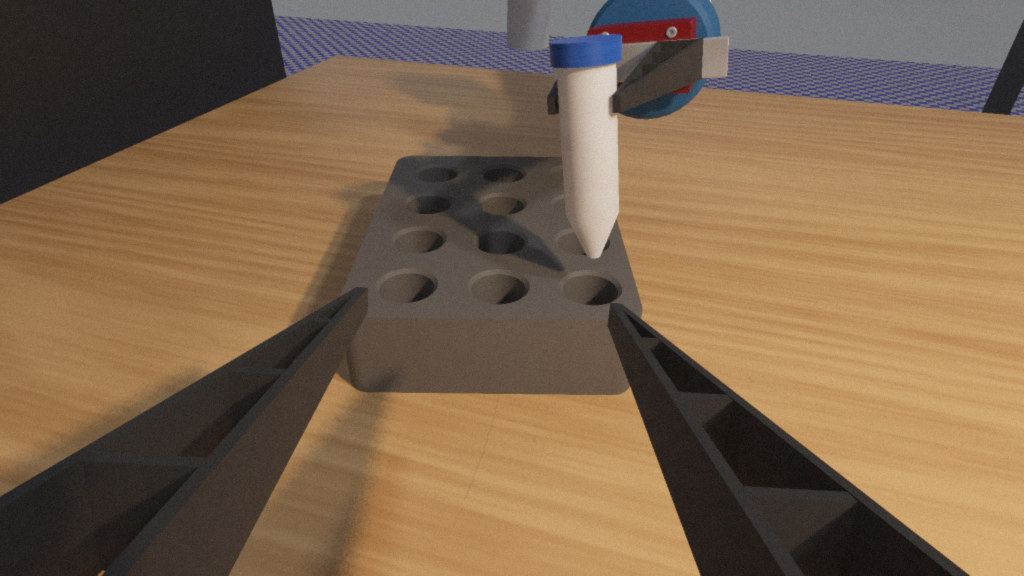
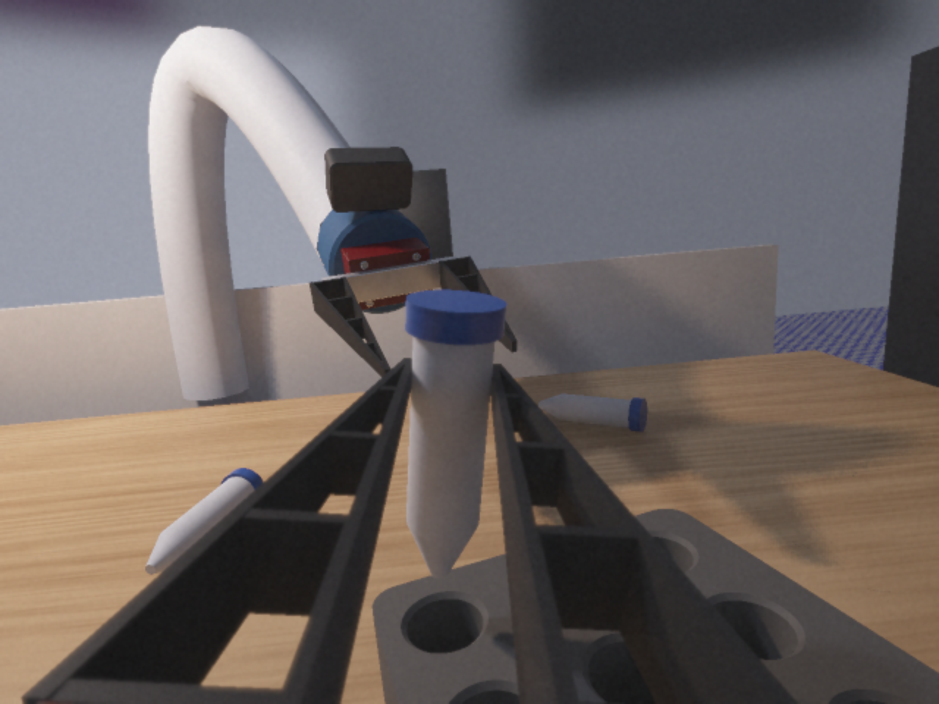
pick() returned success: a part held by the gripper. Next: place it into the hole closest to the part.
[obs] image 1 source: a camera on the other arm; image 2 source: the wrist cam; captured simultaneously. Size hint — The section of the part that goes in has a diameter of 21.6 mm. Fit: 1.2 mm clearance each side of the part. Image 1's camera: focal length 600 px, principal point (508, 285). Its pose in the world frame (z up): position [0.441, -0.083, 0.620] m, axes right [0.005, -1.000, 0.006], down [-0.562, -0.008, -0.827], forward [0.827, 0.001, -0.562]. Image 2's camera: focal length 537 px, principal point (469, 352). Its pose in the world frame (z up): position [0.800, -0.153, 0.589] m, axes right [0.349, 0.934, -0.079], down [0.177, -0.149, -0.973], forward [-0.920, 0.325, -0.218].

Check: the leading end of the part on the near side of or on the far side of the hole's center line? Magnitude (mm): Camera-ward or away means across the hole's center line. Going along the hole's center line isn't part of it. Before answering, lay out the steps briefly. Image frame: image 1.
Image 1: tip at (593, 255), hole at (590, 287)
Image 2: tip at (439, 572), hole at (444, 619)
Let g be the gap along the axis, d the offset away from image 1's camera, and s the offset to the right in image 1
s ≈ 0.1 mm
In image 1 it looks 13.2 mm out along the axis: 0.83 g + 0.56 d = 13.2
In image 2 it looks 13.1 mm out along the axis: 0.78 g - 0.62 d - 0.05 s = 13.1
Solving: g = 16.3 mm, d = -0.6 mm
Final answer: Near side, 0.6 mm
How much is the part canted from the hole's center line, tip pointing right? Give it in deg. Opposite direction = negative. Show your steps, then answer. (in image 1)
Tip at (593, 255)
50 mm back along its center line: (589, 136)
If it were straight, that would be at (605, 141)
The difference has a component of 16.9 px left
At about 2.66 px/mm, that's 16.9 / 2.66 = 6.4 mm
Its tail end leans asin(6.4 / 50) = 7° that way, so its tip points right
Final answer: +7
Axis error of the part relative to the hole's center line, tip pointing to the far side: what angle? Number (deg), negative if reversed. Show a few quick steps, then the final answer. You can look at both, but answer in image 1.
If it were straight, the part would be seen about 59° from end-on
It's seen about 66° from end-on
Its tail end leans 66 - 59 = 7° to the far side, so its tip points to the near side
Final answer: -7
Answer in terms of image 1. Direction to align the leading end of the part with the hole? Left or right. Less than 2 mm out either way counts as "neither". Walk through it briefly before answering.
Tip at (593, 255), hole at (590, 287)
Gap along the axis ≈ 16.3 mm
Pushed straight in, it lands at (590, 287)
Its miss has a component of 0.1 px right
Scale that way ≈ 2.31 px/mm
Offset = 0.1 / 2.31 = 0.0 mm
Final answer: neither
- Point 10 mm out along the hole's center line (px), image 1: (592, 267)
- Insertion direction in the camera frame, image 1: [-0.01, 0.83, 0.56]
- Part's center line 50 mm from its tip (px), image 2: (448, 424)
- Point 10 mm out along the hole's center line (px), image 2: (441, 591)
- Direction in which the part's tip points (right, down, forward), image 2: [-0.07, 0.95, 0.31]
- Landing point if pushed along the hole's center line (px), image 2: (444, 618)
